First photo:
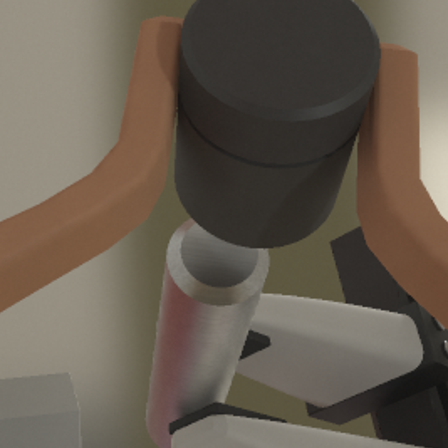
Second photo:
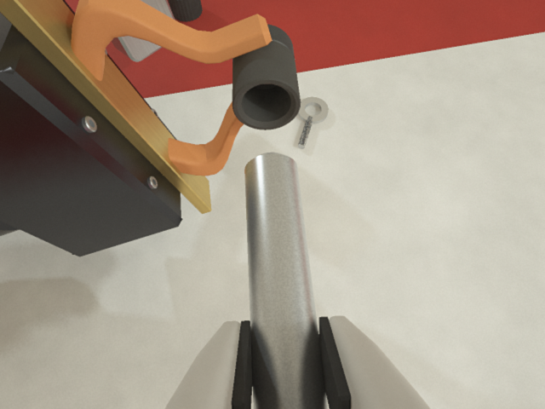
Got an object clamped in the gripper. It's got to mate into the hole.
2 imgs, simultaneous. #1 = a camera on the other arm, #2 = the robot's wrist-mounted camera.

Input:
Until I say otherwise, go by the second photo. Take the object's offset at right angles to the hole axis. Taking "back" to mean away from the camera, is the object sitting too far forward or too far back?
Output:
too far back

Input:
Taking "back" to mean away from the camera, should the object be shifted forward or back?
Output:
forward

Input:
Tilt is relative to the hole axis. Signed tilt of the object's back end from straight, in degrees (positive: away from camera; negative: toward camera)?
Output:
+2°
